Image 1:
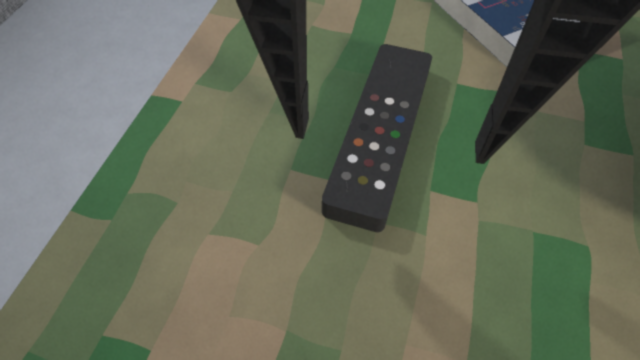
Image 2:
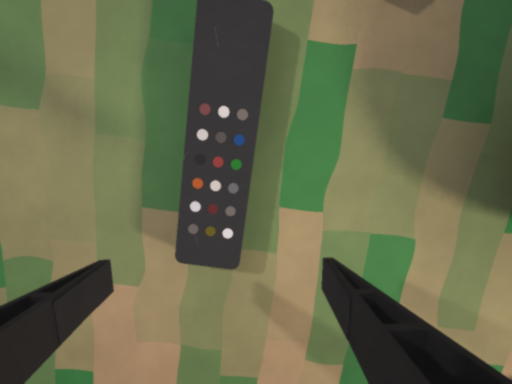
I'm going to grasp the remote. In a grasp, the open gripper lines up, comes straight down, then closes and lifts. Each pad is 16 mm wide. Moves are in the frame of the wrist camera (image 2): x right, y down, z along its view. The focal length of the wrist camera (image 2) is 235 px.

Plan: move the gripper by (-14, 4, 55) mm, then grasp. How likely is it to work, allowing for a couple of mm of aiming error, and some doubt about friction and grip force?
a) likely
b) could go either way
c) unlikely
b

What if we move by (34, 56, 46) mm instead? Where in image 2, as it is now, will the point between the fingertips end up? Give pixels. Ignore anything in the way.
(278, 333)

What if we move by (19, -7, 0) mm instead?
(257, 259)

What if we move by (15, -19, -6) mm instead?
(248, 236)

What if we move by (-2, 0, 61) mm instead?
(228, 245)

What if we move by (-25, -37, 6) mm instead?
(171, 197)

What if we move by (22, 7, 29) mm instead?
(261, 268)

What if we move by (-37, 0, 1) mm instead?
(141, 273)

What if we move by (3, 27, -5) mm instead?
(223, 336)
